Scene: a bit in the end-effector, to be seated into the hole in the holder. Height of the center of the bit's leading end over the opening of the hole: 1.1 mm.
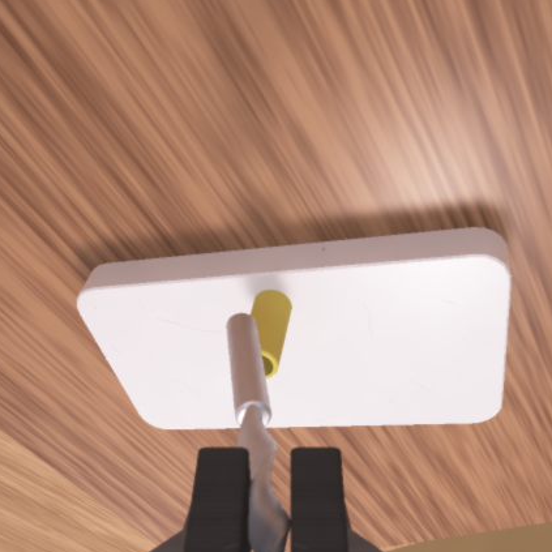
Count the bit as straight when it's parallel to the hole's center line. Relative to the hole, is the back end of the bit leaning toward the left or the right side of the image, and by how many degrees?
Toward the right side, 12.7 degrees
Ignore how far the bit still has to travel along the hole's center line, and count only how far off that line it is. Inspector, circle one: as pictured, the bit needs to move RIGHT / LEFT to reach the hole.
Right
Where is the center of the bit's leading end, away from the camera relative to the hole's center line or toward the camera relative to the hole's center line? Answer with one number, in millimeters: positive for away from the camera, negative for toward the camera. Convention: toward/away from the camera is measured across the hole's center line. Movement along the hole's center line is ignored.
-13.2
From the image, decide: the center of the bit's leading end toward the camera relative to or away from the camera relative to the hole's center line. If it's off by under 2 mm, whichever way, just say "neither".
Toward
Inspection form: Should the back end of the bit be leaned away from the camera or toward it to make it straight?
The back end should be leaned 14.9° away from the camera.
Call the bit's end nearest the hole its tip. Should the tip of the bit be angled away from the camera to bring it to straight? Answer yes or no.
no
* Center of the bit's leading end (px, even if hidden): [241, 324]
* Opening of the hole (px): [257, 365]
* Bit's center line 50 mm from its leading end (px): [260, 465]
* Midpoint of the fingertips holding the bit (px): [271, 482]
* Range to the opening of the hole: 16.1 cm
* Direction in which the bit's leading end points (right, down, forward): [-0.13, -0.64, 0.76]
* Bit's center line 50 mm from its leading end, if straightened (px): [188, 497]
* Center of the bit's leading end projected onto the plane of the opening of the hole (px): [241, 321]
